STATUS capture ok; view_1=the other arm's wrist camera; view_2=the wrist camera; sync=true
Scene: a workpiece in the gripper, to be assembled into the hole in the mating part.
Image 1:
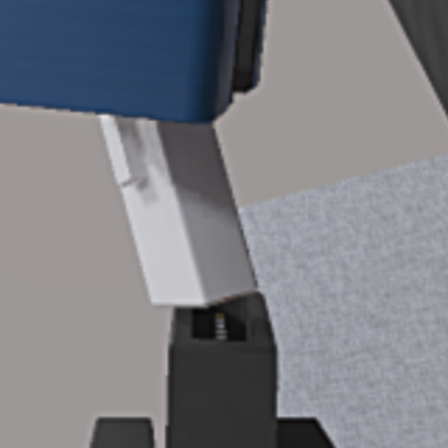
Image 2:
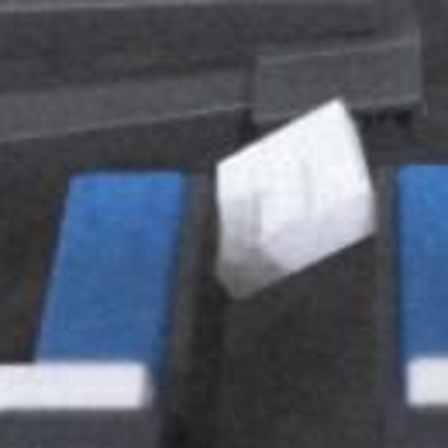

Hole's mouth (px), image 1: (221, 314)
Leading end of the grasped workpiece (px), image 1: (202, 299)
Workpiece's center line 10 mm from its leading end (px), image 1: (169, 180)
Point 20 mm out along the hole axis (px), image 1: (228, 83)
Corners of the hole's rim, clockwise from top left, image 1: (192, 291), (247, 294), (256, 342), (190, 339)
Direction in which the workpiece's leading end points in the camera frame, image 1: [0.25, 0.96, -0.10]
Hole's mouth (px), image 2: (343, 133)
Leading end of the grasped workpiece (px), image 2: (286, 146)
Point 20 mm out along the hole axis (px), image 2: (345, 257)
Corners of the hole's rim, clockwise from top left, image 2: (269, 127), (411, 109), (415, 138), (278, 156)
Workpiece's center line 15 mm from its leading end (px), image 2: (294, 206)
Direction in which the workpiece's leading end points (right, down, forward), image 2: [-0.09, -0.53, 0.84]
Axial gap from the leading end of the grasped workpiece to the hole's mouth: 2.7 mm
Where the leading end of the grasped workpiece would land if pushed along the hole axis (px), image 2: (286, 130)
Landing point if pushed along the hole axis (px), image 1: (201, 333)
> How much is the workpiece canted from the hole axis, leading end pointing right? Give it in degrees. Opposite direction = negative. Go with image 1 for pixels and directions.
17
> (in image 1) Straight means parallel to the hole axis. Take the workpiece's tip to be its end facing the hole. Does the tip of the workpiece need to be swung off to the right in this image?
No.
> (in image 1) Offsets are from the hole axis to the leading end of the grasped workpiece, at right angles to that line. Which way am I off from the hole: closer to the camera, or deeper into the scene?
Closer to the camera.
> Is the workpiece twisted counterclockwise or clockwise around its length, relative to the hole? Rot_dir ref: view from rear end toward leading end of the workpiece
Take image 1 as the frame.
Counterclockwise
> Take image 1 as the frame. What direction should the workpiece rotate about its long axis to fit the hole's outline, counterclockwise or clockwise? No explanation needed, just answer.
Clockwise
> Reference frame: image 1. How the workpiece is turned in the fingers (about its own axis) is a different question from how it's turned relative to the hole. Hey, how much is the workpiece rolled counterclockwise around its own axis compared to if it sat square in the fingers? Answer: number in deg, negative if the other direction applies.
25
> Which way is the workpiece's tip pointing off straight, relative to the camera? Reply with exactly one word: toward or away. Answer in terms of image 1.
toward
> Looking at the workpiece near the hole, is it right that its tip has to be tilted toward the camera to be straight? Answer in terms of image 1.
No
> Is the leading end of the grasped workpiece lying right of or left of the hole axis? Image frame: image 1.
Left
